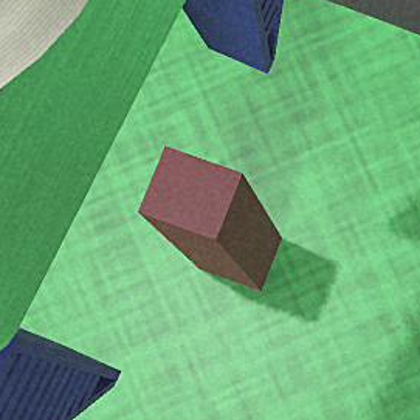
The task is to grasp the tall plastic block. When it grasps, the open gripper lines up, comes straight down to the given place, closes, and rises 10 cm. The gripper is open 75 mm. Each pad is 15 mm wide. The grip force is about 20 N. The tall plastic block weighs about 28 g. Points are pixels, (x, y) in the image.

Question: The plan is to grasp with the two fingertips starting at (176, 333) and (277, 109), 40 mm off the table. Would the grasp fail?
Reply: No.
